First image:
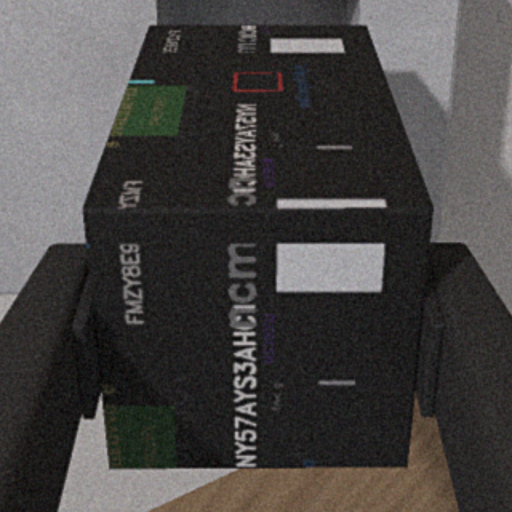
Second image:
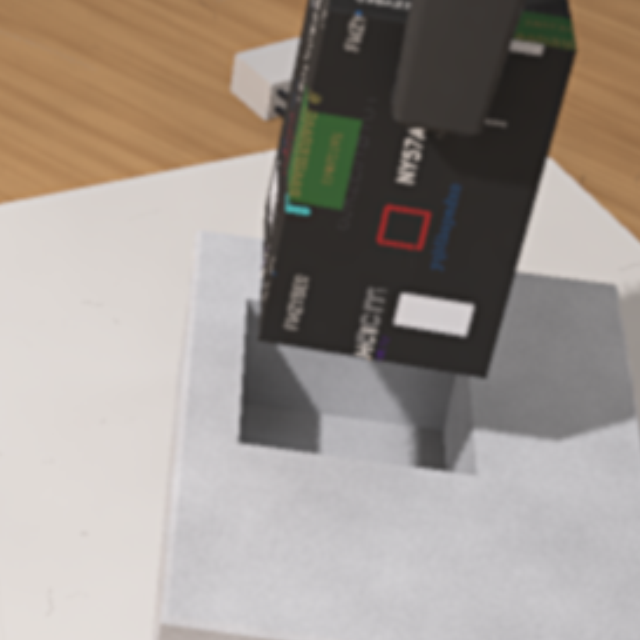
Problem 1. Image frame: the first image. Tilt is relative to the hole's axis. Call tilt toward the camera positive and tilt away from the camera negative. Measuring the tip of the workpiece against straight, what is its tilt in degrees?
+2°
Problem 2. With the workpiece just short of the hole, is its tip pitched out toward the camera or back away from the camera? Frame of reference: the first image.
Out toward the camera
